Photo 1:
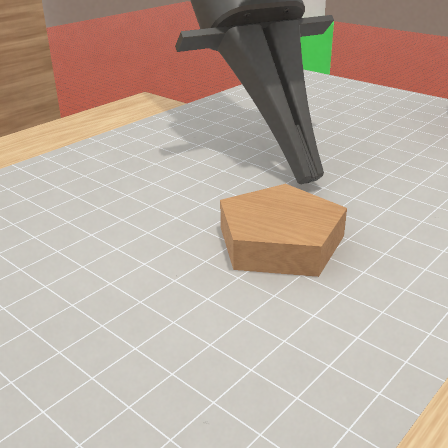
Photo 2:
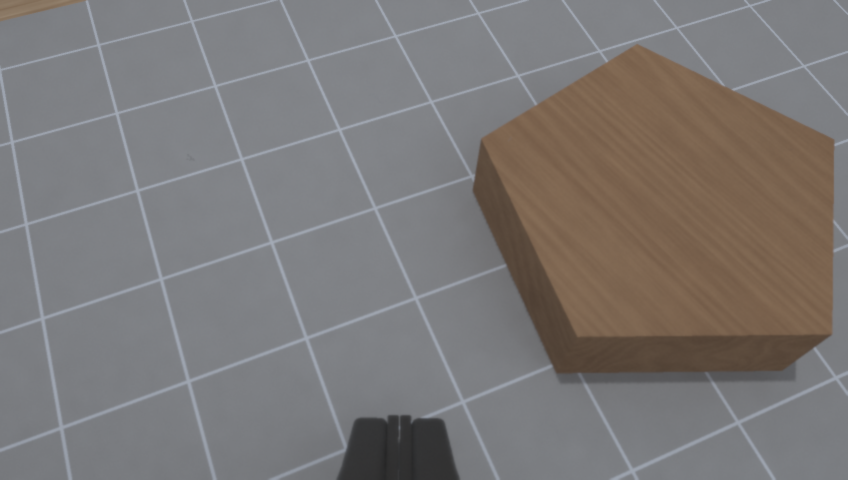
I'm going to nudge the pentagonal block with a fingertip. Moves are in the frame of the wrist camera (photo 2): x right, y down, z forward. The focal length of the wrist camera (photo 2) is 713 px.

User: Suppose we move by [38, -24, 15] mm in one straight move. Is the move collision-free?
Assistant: No.

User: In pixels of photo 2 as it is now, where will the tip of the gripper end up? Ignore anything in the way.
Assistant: [577, 316]

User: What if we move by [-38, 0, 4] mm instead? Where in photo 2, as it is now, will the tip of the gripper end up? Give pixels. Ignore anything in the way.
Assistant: [209, 438]

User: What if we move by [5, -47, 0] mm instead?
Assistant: [427, 206]
